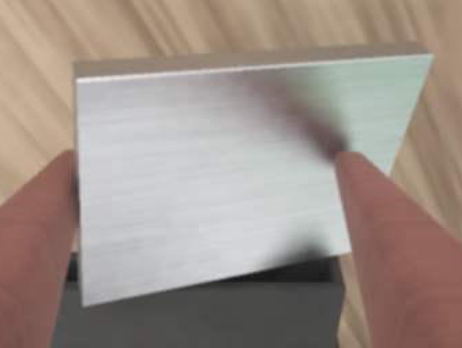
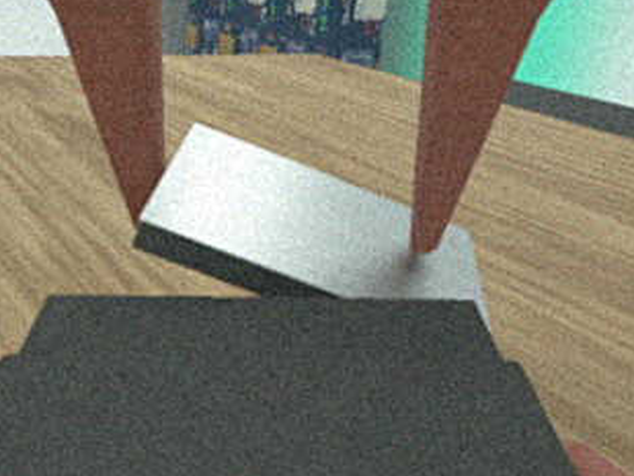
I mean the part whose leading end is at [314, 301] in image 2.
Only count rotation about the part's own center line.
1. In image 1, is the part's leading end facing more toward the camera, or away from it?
Away
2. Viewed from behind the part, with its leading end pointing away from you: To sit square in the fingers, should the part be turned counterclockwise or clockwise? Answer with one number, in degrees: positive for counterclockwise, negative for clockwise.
-19
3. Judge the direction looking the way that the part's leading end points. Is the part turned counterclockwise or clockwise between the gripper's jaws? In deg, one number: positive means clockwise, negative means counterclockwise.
-19
